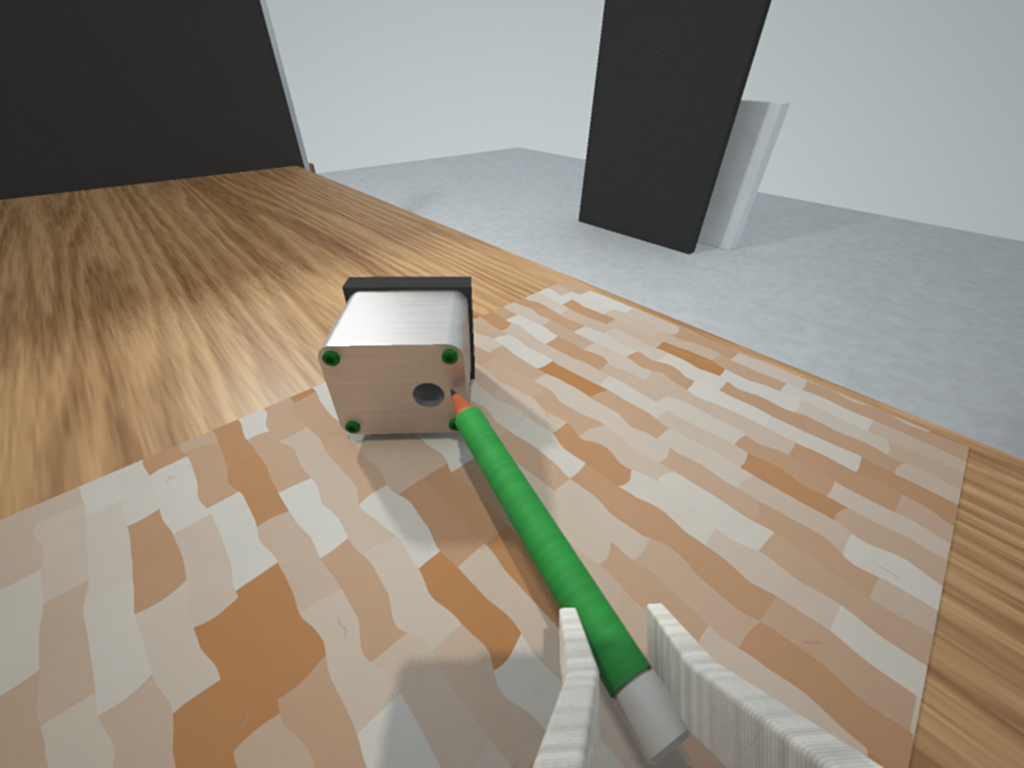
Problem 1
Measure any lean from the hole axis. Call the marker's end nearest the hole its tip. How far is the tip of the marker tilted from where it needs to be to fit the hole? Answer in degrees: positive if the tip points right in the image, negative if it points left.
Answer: -24°
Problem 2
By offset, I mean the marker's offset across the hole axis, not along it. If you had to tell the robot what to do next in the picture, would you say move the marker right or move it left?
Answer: I'd say move it left.
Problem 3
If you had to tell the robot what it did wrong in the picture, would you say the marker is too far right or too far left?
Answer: I'd say it's too far right.
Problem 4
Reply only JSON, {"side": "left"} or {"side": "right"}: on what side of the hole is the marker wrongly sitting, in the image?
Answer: {"side": "right"}
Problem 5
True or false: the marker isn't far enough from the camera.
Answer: True
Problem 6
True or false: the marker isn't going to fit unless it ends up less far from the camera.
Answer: False
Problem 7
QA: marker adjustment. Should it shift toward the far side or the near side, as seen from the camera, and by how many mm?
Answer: Far side, 5.5 mm
